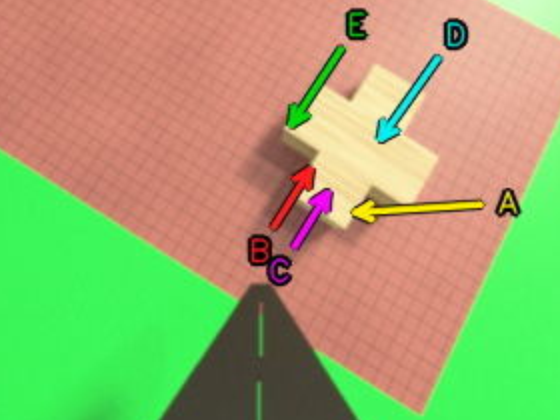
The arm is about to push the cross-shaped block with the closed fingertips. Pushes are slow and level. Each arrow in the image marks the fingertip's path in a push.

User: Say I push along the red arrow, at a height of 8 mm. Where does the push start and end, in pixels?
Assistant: From [273, 226] to [310, 169]

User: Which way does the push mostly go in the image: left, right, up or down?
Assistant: up

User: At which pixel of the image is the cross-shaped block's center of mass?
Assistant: [354, 148]

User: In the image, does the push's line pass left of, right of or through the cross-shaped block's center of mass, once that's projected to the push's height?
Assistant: Left of it

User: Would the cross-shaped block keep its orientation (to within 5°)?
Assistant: No.
